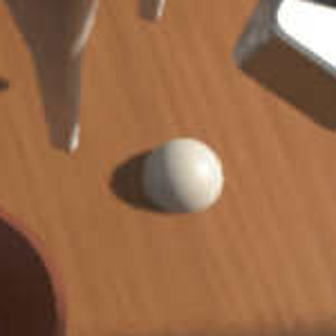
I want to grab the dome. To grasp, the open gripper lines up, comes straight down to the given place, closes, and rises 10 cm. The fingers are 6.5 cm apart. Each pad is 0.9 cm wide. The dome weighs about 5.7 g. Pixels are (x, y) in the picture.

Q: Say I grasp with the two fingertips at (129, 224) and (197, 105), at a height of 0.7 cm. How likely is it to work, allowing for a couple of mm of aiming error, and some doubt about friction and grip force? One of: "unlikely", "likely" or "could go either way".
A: could go either way
